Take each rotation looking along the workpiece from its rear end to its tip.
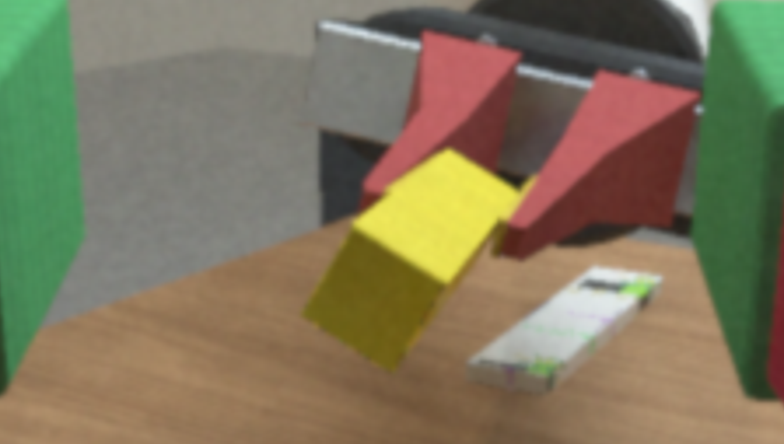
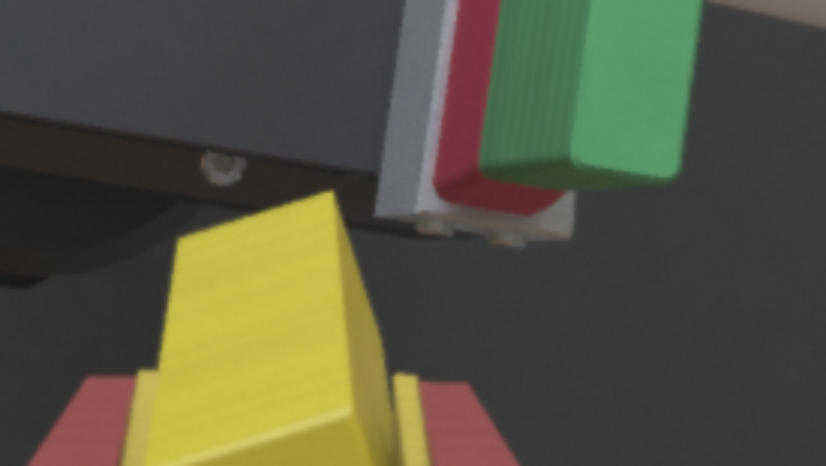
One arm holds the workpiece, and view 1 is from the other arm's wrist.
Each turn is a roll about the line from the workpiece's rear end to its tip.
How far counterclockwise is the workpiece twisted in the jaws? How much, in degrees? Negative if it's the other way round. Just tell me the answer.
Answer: 19
